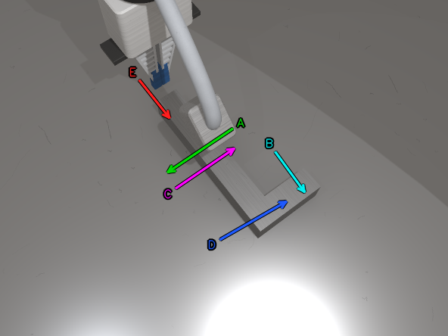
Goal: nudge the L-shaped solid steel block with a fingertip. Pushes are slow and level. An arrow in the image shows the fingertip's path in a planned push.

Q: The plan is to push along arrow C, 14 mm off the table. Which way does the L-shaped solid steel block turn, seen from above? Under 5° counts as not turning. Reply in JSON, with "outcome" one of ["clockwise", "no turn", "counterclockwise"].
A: {"outcome": "clockwise"}
